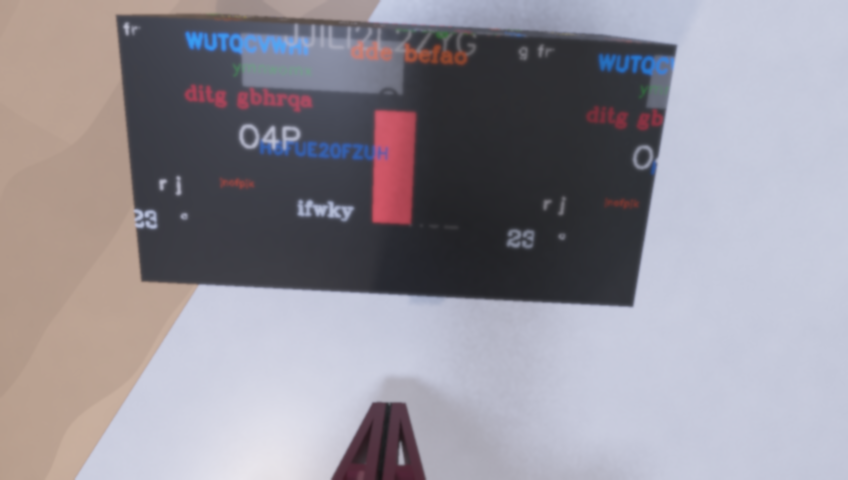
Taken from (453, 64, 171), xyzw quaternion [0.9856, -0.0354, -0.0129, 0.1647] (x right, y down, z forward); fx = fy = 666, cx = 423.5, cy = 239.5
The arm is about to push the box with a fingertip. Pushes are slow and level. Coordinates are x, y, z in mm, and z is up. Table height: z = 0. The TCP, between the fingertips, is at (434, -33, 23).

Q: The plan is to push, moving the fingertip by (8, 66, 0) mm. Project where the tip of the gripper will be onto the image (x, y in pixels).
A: (399, 154)

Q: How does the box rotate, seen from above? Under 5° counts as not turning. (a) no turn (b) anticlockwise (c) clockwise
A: a
